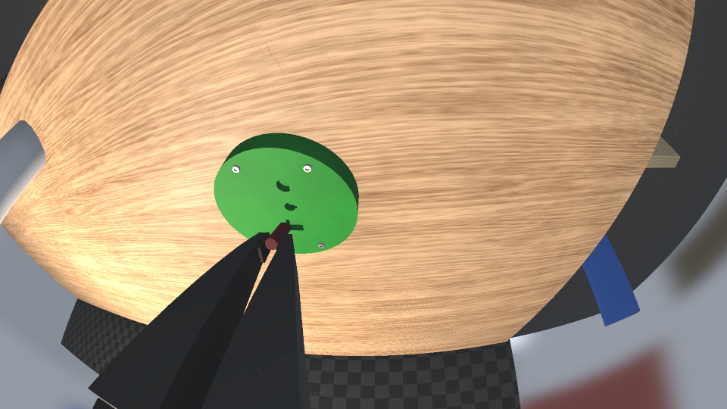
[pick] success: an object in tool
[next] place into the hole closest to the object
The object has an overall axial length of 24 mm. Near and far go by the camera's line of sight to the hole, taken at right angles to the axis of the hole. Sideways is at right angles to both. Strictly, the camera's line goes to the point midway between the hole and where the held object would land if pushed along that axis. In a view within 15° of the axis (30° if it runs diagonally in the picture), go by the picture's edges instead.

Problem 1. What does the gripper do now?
Tilt the object's back end 11 degrees right and 26 degrees away from the camera, pivoting on its tip. Then push it straight in.

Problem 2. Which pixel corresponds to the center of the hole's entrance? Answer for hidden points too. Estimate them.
(289, 206)

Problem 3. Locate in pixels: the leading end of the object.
(284, 227)

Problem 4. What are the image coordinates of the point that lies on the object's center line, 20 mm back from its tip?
(273, 241)

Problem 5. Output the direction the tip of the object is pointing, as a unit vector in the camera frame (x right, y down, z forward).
[0.03, -0.30, 0.95]

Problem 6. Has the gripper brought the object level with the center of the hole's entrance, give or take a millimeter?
no

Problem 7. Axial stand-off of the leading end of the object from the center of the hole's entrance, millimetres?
17.6 mm

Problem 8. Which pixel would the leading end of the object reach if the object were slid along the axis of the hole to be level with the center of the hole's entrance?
(289, 206)

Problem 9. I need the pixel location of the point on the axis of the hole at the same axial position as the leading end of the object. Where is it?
(284, 227)

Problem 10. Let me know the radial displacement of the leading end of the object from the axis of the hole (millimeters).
0.0 mm
